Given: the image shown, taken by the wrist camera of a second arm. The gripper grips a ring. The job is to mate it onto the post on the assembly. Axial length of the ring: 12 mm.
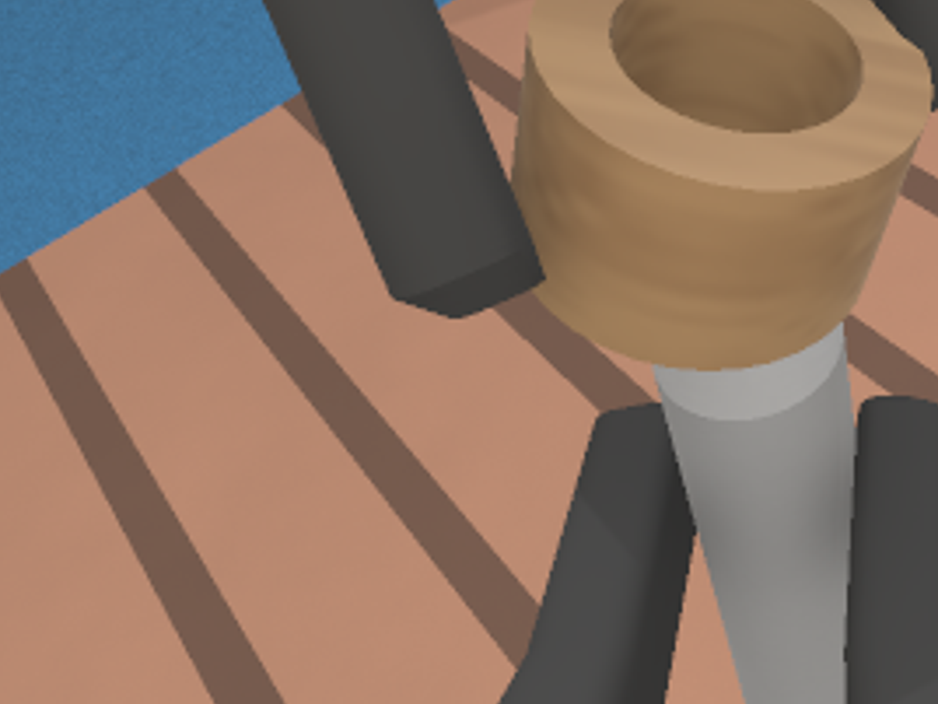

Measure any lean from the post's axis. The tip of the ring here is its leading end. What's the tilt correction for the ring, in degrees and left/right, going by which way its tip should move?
18° right
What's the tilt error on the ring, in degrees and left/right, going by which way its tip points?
18° left
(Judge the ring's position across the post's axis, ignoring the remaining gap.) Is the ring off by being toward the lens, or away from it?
Toward the lens, 1.1 mm.
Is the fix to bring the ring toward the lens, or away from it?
Away from the lens, 1.1 mm.
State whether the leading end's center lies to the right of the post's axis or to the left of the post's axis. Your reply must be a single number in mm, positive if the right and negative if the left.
-1.6
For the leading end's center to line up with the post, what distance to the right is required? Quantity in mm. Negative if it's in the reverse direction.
1.6
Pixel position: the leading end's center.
(695, 227)
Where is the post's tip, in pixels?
(743, 316)
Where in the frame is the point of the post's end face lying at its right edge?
(804, 302)
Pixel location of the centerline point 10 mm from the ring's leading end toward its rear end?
(732, 79)
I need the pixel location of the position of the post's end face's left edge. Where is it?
(681, 331)
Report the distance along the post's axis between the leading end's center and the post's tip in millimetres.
8.9 mm
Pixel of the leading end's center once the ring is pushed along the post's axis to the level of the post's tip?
(719, 338)
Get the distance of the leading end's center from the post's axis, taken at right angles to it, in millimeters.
1.9 mm
